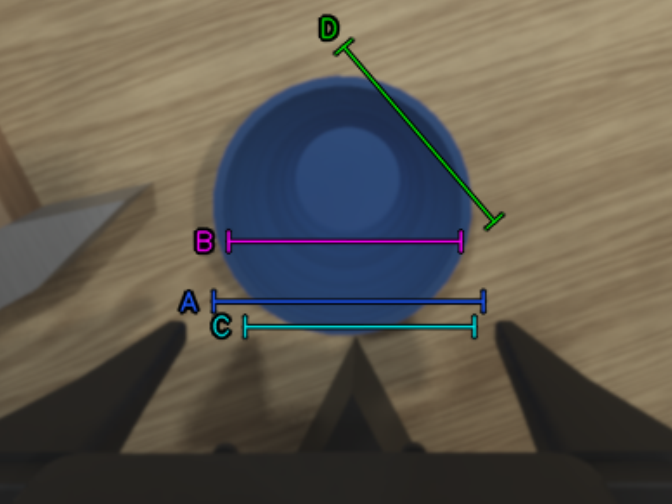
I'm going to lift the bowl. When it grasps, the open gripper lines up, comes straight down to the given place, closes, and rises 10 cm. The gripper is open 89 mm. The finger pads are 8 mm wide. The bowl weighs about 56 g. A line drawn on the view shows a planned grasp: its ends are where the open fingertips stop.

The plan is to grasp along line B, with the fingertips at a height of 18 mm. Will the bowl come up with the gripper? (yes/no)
yes
